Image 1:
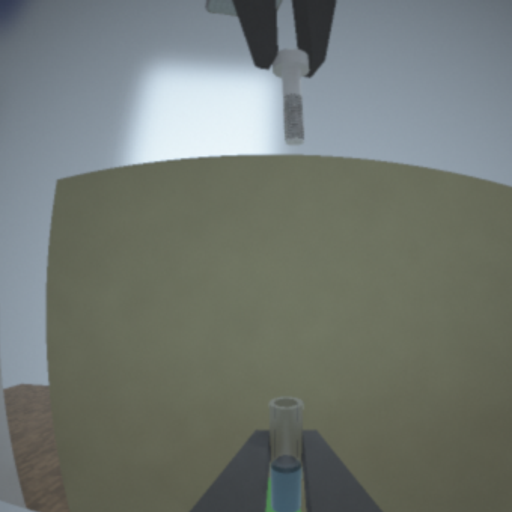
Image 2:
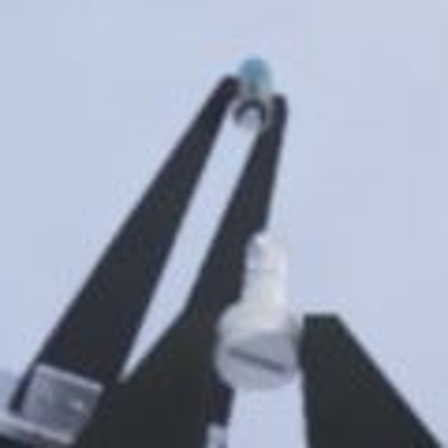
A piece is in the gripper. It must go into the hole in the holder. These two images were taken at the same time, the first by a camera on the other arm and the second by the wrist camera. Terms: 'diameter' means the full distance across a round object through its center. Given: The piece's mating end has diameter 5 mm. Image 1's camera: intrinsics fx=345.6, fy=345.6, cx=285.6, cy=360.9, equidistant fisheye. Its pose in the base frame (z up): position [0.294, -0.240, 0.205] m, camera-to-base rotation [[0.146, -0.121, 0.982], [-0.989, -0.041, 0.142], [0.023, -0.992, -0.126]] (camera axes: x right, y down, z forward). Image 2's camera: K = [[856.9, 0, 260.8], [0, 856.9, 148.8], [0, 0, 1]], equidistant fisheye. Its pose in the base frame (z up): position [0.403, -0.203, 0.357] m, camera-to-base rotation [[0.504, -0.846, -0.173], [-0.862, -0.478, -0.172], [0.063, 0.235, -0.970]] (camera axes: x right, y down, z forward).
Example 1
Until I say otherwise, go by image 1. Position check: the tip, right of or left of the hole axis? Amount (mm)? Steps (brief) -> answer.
Tip at (294, 142), hole at (286, 402)
Gap along the axis ≈ 65.3 mm
Pushed straight in, it lands at (294, 398)
Its miss has a component of 8.0 px right
Scale that way ≈ 3.92 px/mm
Offset = 8.0 / 3.92 = 2.0 mm
Final answer: right, 2.0 mm

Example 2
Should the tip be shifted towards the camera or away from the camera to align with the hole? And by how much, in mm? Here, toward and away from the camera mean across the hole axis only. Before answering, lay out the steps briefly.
Image 1: tip at (294, 142), hole at (286, 402)
Image 2: tip at (267, 248), hole at (252, 114)
Let g be the gap along the axis, d the offset away from image 1's camera, and s the offset to the right in image 1
s ≈ 2.0 mm
In image 1 it looks 61.9 mm out along the axis: 0.93 g + 0.36 d = 61.9
In image 2 it looks 17.8 mm out along the axis: 0.3 g - 0.9 d + 0.33 s = 17.8
Solving: g = 65.5 mm, d = 2.8 mm
Final answer: towards, 2.8 mm

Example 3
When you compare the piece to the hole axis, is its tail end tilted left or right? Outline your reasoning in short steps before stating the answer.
Tip at (294, 142)
20 mm back along its center line: (291, 77)
If it were straight, that would be at (294, 77)
The difference has a component of 3.2 px left
At about 3.89 px/mm, that's 3.2 / 3.89 = 0.8 mm
Its tail end leans asin(0.8 / 20) = 2° that way, so its tip points right
Final answer: left

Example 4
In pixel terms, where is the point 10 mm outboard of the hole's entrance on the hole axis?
(286, 364)

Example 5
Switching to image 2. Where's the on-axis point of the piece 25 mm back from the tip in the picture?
(258, 349)

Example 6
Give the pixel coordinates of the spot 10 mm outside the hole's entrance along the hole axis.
(251, 130)

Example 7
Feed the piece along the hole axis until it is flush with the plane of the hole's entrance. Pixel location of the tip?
(266, 106)

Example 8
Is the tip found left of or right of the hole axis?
right

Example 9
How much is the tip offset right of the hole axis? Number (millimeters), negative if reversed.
2.9
